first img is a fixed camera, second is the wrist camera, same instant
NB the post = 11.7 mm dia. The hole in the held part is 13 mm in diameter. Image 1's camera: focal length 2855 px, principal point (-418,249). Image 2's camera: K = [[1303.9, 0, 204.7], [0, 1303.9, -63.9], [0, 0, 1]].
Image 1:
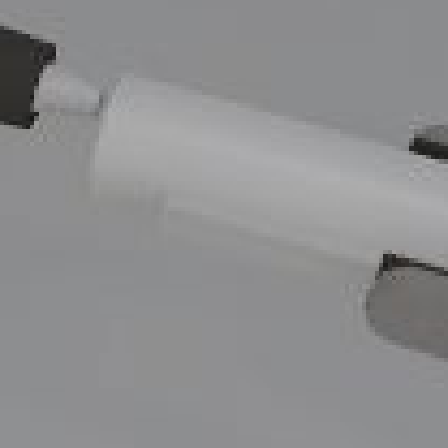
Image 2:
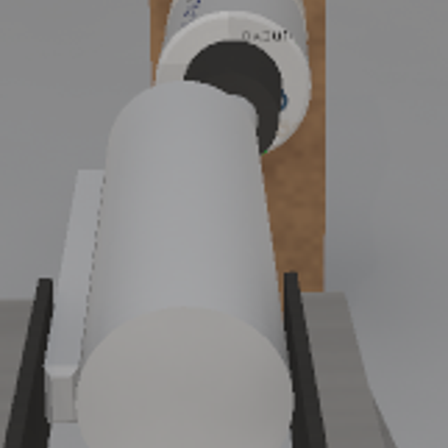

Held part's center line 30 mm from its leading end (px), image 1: (360,208)
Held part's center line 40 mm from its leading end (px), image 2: (184,380)
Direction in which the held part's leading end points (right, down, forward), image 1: [-0.93, -0.29, 0.21]
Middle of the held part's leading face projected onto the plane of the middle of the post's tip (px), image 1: (87,130)
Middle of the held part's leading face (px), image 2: (183,149)
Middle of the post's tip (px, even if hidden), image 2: (228,144)
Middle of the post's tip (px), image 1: (99,104)
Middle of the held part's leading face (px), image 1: (101,134)
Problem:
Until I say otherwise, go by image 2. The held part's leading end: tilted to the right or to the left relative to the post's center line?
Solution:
Left
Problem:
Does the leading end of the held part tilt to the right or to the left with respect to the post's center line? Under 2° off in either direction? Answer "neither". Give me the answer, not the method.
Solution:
Left
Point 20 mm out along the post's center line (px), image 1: (268,154)
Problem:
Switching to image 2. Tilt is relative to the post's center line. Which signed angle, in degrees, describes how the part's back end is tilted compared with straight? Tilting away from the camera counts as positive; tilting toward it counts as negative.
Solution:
+2.2°
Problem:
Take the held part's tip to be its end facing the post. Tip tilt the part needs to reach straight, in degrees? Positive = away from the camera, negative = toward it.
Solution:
+2.2°
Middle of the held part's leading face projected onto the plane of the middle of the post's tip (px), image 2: (184,144)
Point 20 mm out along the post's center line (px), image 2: (223,228)
